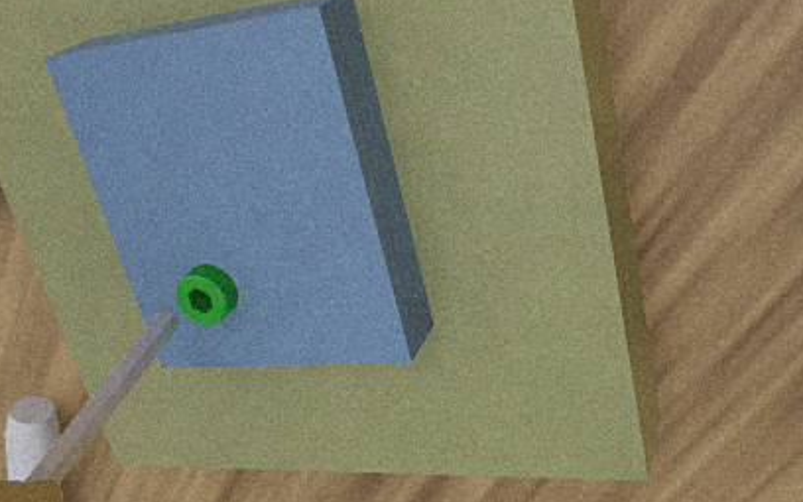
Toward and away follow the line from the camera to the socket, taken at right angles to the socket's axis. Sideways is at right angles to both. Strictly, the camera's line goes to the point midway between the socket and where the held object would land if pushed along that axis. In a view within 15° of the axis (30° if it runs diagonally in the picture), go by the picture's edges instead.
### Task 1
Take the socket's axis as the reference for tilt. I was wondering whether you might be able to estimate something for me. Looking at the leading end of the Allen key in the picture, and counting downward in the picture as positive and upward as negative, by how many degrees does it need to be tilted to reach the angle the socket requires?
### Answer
+7°
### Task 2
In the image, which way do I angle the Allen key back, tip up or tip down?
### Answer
Tip down
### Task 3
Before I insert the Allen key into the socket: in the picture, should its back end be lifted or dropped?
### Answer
Lifted
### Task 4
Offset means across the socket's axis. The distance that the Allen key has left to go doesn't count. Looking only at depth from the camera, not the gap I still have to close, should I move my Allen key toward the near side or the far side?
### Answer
Toward the near side.
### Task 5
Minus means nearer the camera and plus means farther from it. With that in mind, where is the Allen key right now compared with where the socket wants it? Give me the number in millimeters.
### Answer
+2.5 mm
